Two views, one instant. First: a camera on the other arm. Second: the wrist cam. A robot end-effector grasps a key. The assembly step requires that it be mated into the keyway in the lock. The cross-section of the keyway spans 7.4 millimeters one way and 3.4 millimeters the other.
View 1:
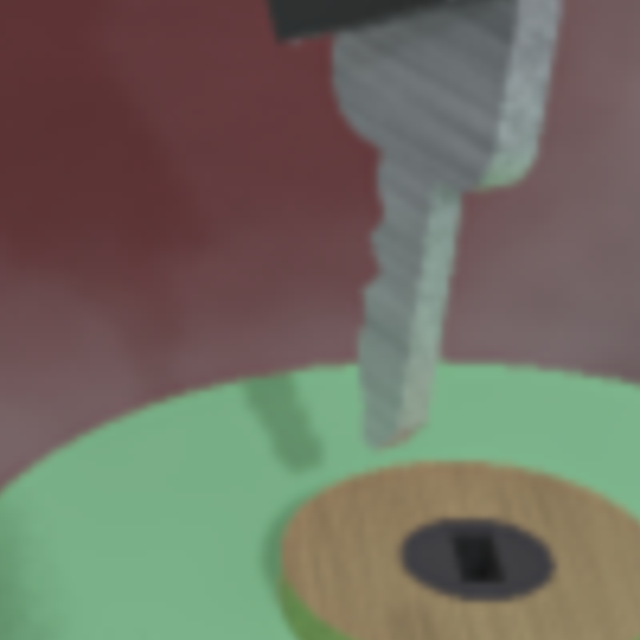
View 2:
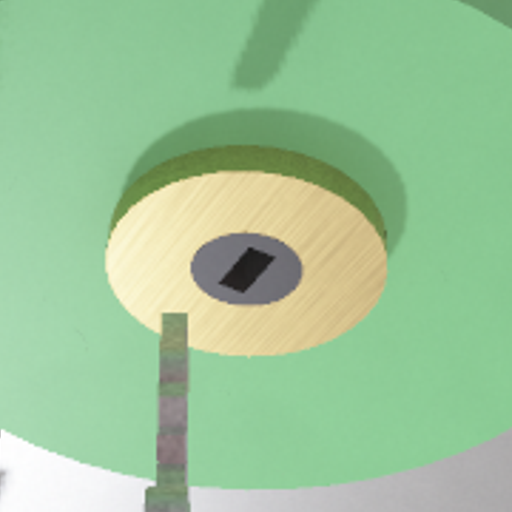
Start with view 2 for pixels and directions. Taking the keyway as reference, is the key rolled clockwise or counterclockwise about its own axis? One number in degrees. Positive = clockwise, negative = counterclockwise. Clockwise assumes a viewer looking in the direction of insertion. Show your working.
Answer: Across its tip, its midline runs from (161, 319) to (187, 318)
Matched to the keyway, that would run from (162, 315) to (186, 322)
So it's rolled about 30° counterclockwise
=> -30

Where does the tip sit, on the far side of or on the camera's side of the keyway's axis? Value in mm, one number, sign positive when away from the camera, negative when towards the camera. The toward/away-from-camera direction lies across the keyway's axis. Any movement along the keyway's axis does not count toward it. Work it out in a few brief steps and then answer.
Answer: View 2: tip at (174, 319), keyway at (246, 270)
View 1: tip at (382, 442), keyway at (477, 558)
Let g be the gap along the axis, d the offset away from view 2's camera, and s the offset to the right in view 2
s ≈ -7.5 mm
In view 2 it looks 5.5 mm out along the axis: 0.76 g + 0.65 d + 0.02 s = 5.5
In view 1 it looks 8.3 mm out along the axis: 0.85 g - 0.42 d + 0.32 s = 8.3
Solving: g = 10.7 mm, d = -3.8 mm
=> -3.8

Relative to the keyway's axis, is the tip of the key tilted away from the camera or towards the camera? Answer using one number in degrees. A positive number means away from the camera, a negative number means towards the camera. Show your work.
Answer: Tip at (174, 319)
20 mm back along its center line: (172, 483)
If it were straight, that would be at (160, 480)
The difference has a component of 2.7 px away from the camera
At about 5.65 px/mm, that's 2.7 / 5.65 = 0.5 mm
Its rear end leans asin(0.5 / 20) = 1° that way, so its tip points towards the camera
=> -1

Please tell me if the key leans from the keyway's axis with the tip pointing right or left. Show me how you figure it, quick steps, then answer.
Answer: Tip at (174, 319)
20 mm back along its center line: (172, 483)
If it were straight, that would be at (160, 480)
The difference has a component of 11.3 px right
At about 10.35 px/mm, that's 11.3 / 10.35 = 1.1 mm
Its rear end leans asin(1.1 / 20) = 3° that way, so its tip points left
=> left

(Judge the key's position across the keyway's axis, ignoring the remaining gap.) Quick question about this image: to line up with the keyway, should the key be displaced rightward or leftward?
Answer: It should be displaced rightward.

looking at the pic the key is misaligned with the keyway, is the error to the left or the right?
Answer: to the left
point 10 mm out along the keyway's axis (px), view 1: (488, 451)
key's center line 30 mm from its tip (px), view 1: (433, 81)
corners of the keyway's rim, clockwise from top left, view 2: (249, 246), (276, 256), (244, 293), (217, 283)
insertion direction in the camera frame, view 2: [0.03, -0.73, 0.68]
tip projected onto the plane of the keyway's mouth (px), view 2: (181, 243)
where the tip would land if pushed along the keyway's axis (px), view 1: (373, 558)
